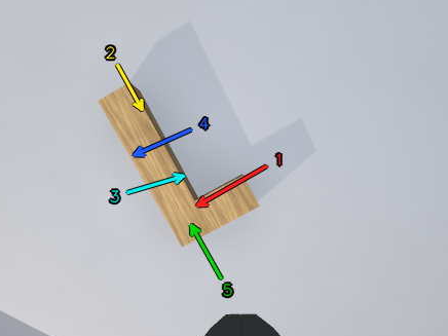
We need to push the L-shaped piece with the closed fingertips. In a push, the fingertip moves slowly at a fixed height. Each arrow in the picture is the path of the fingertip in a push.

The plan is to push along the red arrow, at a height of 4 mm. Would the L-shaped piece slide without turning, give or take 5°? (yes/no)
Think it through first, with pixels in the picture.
The push goes from (266, 166) to (198, 205).
In the picture, it goes mostly left.
The center of mass is at (178, 177).
The push's line passes below the center of mass.
Pushing left, below the center of mass, turns it clockwise.
Answer: no
